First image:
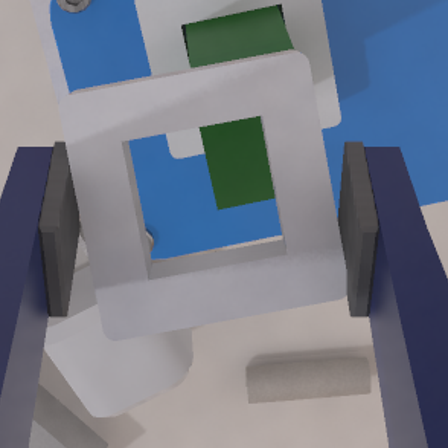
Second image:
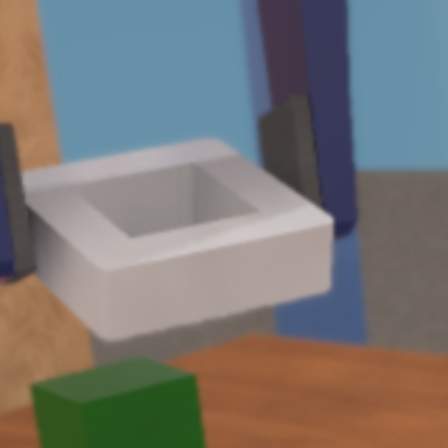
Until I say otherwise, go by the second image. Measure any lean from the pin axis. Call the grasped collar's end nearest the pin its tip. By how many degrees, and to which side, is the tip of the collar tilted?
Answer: 6.6° to the left
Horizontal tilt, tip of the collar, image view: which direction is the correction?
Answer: Right
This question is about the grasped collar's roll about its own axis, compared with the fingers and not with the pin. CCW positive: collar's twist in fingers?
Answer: +10.6°
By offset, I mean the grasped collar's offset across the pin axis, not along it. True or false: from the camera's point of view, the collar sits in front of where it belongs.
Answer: False
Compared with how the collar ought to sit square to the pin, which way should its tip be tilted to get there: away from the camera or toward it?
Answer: Toward it
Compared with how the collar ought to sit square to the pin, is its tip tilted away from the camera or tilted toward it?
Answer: Away from the camera
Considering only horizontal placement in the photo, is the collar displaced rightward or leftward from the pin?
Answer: It's displaced rightward.
